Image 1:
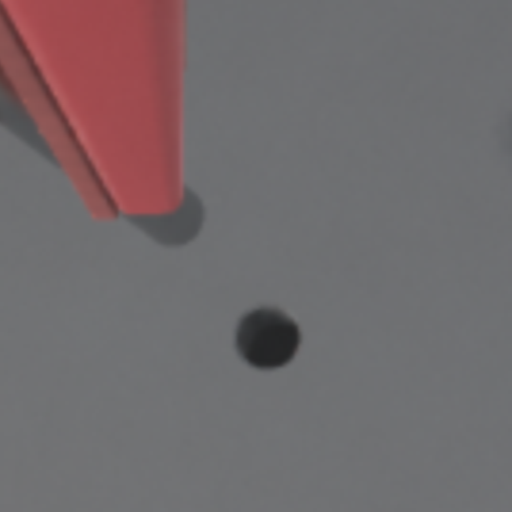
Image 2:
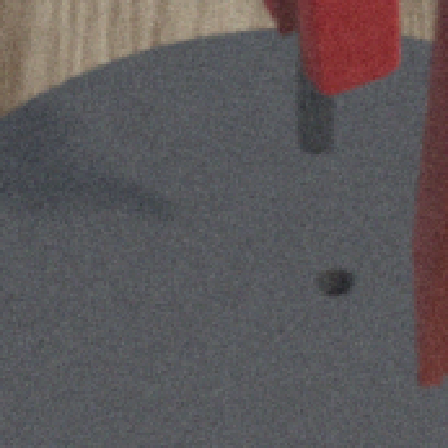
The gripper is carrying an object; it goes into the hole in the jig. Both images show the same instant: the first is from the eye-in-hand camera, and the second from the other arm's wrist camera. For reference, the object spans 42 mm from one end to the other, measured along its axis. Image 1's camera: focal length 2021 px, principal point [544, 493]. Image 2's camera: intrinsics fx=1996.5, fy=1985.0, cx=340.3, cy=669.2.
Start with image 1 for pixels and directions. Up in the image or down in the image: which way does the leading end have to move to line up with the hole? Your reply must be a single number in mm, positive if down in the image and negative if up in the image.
3.6

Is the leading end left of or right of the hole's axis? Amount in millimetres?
Left, 3.4 mm

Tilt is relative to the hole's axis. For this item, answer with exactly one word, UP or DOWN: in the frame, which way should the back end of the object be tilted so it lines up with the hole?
DOWN

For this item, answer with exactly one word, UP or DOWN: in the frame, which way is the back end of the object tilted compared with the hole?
UP

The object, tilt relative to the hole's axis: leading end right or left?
Right

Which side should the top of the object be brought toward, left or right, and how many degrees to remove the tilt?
Right, 12°
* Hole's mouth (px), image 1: [267, 337]
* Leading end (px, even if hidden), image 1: [177, 219]
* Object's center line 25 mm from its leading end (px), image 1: [35, 104]
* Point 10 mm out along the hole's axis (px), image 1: [253, 315]
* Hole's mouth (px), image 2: [334, 280]
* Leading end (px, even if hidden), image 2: [315, 144]
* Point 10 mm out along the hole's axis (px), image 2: [333, 228]
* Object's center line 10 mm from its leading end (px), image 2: [315, 93]
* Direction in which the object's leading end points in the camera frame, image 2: [-0.01, 0.41, 0.91]
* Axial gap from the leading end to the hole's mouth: 28.5 mm
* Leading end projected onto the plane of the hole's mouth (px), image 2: [319, 302]
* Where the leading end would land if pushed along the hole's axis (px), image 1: [230, 297]

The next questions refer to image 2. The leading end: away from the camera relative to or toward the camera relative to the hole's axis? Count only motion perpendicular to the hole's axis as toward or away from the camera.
Toward

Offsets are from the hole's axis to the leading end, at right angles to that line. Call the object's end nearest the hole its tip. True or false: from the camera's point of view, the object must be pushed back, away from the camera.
True
